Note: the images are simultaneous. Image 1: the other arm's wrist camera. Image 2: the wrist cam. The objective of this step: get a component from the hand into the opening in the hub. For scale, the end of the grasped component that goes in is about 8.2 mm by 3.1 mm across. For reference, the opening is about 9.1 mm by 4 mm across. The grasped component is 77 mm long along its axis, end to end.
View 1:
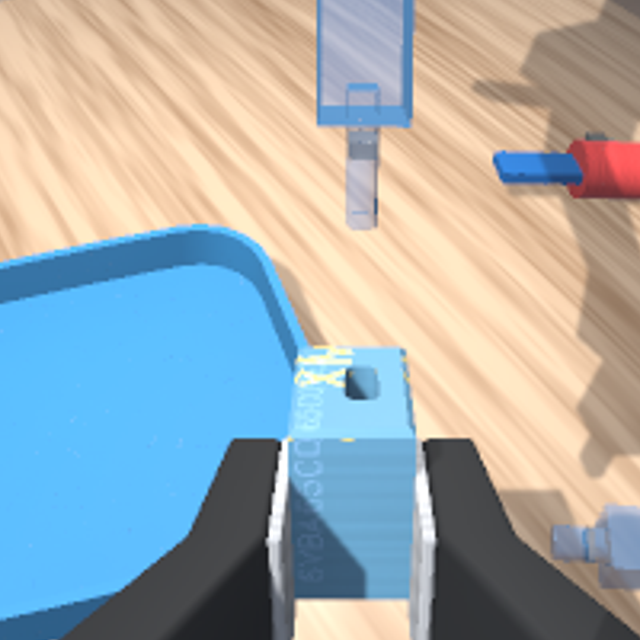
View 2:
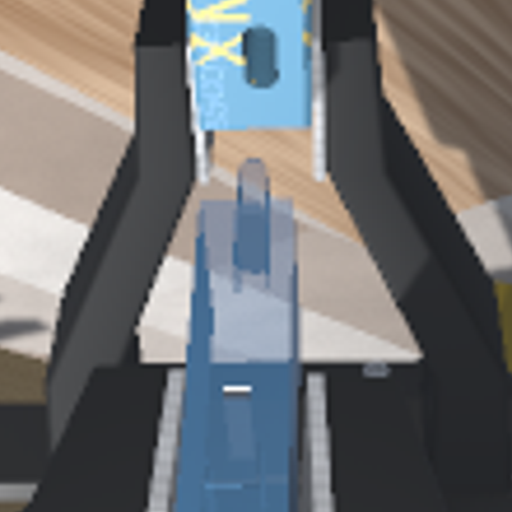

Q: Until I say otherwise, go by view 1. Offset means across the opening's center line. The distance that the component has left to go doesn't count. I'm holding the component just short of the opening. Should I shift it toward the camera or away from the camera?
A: I should shift it away from the camera.
